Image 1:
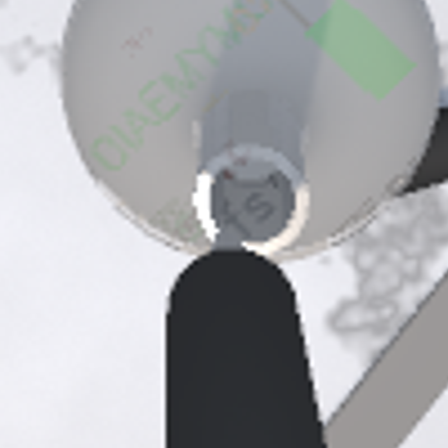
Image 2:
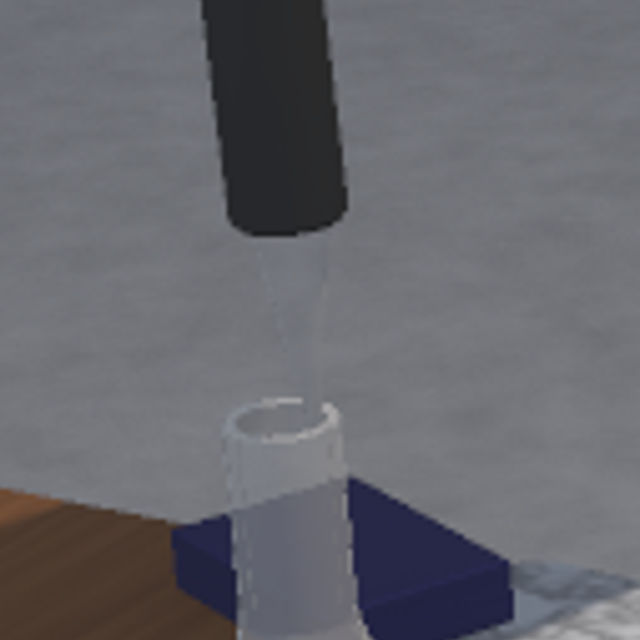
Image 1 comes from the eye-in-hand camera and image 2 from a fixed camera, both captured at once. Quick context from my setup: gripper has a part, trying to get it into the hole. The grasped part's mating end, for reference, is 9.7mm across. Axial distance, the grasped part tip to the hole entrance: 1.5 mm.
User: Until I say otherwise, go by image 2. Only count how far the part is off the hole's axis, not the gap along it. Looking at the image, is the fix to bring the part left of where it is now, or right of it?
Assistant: The fix is to bring it left.

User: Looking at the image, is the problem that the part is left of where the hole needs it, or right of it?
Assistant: It's right of it.

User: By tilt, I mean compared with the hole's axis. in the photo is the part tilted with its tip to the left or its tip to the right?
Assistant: right

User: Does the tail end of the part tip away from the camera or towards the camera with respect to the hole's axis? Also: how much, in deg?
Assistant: 2° away

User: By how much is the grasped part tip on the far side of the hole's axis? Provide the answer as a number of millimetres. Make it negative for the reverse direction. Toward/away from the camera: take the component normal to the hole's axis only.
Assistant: -3.0
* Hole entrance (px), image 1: (251, 200)
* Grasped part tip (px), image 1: (224, 232)
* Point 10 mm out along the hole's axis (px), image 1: (252, 229)
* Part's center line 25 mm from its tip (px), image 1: (232, 310)
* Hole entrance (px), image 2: (280, 420)
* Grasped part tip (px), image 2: (313, 414)
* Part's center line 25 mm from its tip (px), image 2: (289, 218)
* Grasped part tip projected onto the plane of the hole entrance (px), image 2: (314, 425)
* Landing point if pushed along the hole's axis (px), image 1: (224, 228)
